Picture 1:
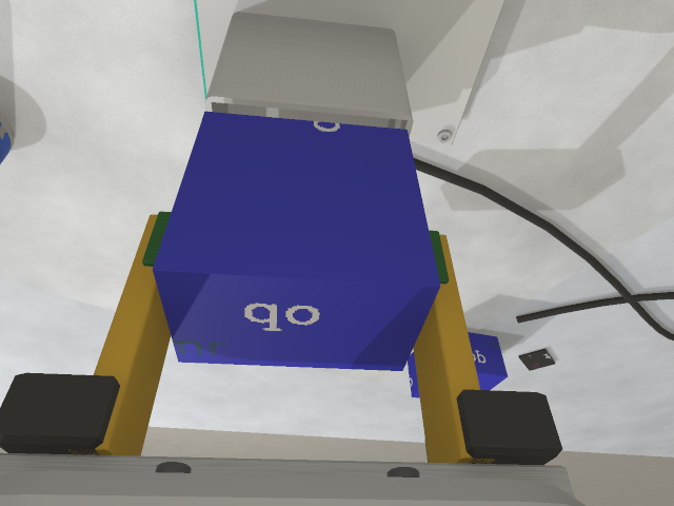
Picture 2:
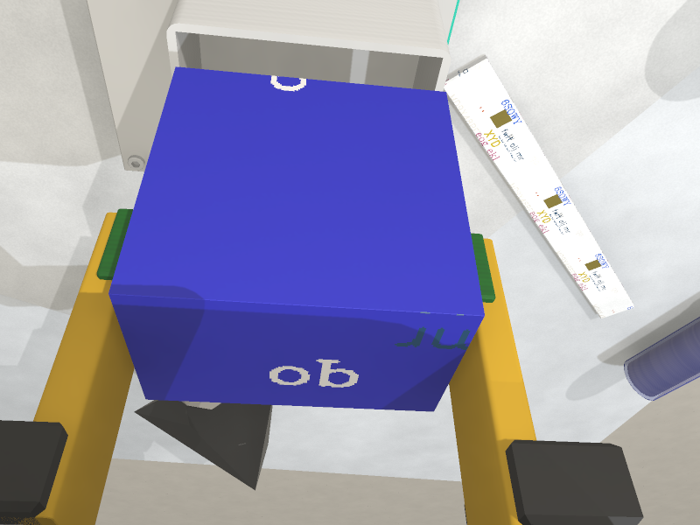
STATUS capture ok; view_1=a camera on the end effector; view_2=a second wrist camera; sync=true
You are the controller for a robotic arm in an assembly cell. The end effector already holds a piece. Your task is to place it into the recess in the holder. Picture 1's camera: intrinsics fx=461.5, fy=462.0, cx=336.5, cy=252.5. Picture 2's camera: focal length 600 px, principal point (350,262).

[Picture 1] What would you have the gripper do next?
Swing the piece's tail end 2 deg further from the camera, pivoting on its leading end. Move the piece 0.8 mm to the right and 2.3 mm further from the camera. Then slide it straight in.

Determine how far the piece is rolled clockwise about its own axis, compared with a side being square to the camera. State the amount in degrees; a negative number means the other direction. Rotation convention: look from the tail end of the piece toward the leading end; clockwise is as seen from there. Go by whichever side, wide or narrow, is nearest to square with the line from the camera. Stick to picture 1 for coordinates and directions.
1
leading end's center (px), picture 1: (304,171)
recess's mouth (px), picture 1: (307,160)
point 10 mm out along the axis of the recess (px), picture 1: (306,181)
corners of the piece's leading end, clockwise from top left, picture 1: (204,111), (407,129), (384,219), (215,207)
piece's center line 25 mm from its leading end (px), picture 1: (301,227)
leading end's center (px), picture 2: (308,144)
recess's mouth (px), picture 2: (307,115)
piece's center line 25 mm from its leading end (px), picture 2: (304,223)
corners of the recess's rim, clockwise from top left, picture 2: (175,31), (443,57), (411,181), (190,164)
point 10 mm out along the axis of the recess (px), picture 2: (305,141)
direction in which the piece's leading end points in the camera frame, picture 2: [-0.01, -0.79, 0.62]
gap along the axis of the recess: 8.1 mm
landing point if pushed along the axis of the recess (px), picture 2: (309,123)
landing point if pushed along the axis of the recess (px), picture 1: (305,154)
